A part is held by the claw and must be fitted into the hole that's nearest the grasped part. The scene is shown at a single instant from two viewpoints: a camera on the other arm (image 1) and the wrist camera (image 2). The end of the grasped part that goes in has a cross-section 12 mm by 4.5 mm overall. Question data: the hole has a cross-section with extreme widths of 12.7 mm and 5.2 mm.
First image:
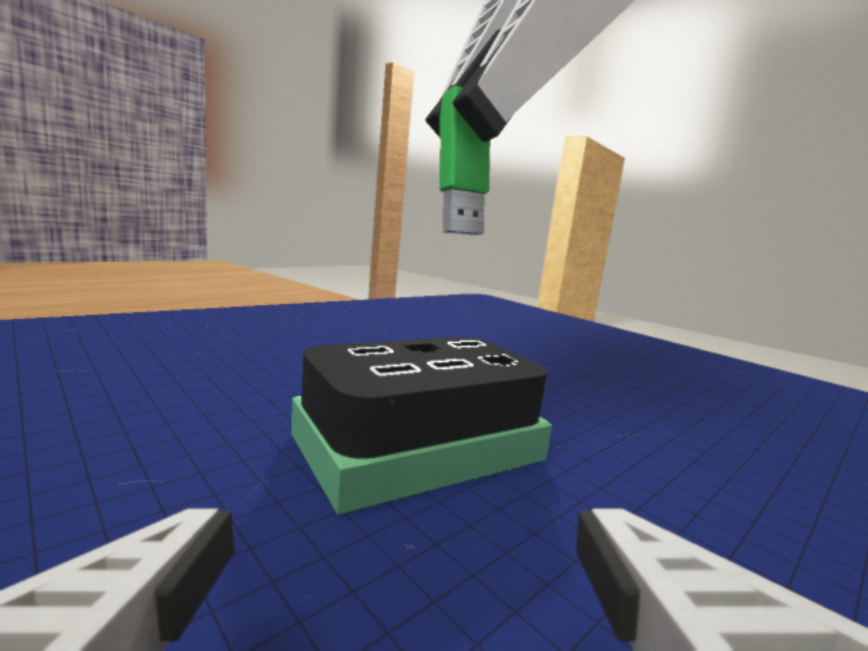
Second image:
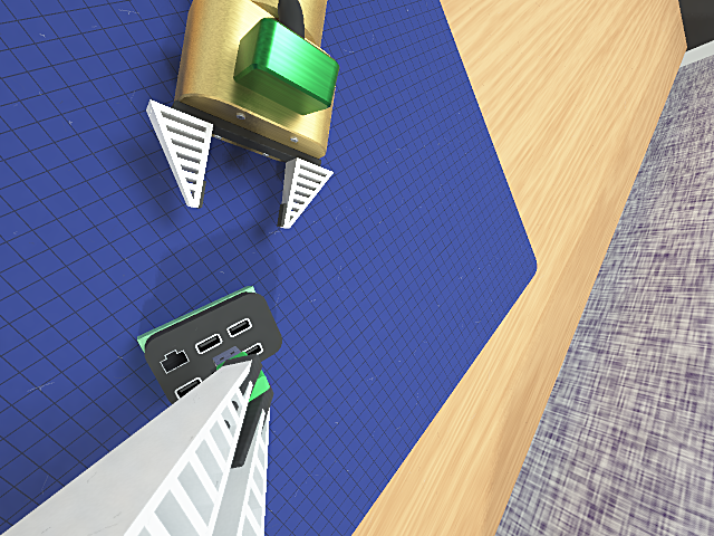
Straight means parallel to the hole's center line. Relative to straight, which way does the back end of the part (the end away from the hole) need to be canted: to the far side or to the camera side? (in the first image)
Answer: Camera side
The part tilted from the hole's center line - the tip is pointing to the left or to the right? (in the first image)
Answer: Right
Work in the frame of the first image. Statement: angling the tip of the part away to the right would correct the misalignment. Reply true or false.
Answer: false
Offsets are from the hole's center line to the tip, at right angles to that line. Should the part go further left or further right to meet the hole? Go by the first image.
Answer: right
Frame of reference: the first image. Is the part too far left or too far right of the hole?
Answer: left
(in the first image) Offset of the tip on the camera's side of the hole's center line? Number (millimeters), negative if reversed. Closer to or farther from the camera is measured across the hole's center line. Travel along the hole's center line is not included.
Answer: 1.8
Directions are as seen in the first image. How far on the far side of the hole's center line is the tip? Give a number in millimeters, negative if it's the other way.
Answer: -1.8
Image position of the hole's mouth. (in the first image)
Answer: (450, 364)
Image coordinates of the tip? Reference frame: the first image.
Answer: (463, 233)
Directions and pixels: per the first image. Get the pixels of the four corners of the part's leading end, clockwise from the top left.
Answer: (442, 232), (450, 231), (484, 234), (475, 235)
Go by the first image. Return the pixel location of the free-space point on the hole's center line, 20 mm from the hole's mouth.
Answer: (457, 303)
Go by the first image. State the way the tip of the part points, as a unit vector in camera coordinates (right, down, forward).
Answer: [-0.02, 1.00, 0.08]
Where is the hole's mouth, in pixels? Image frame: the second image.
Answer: (209, 343)
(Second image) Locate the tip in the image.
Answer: (225, 355)
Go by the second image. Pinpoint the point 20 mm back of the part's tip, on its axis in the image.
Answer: (238, 371)
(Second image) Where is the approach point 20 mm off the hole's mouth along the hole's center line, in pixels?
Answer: (215, 350)
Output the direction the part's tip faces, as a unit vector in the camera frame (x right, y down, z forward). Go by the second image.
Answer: [-0.61, -0.14, 0.78]
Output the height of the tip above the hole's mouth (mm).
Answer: 41.3
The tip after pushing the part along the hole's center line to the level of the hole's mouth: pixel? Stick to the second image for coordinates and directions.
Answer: (211, 340)
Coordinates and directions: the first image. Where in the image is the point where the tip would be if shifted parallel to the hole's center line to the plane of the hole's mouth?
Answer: (447, 365)
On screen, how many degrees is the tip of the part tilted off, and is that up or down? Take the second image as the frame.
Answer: 9°, up
